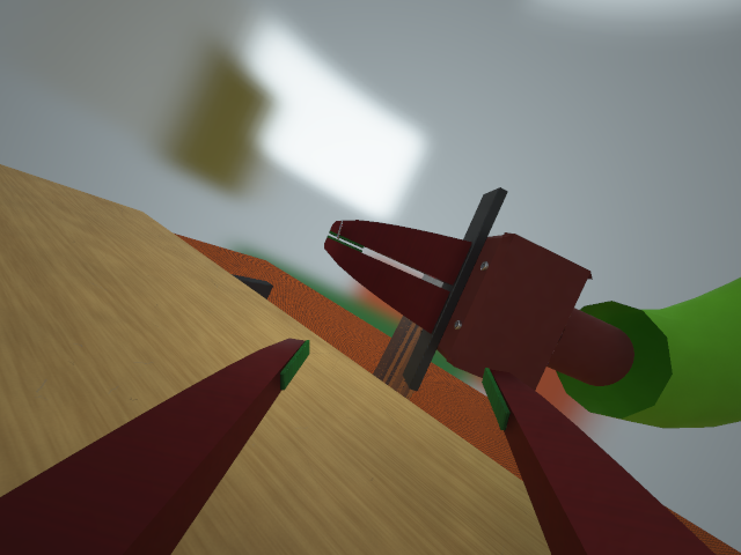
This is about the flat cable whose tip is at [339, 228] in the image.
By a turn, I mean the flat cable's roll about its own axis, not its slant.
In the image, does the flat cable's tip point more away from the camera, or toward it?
Toward
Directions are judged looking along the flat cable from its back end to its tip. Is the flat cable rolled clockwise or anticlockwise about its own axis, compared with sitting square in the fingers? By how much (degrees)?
7° clockwise
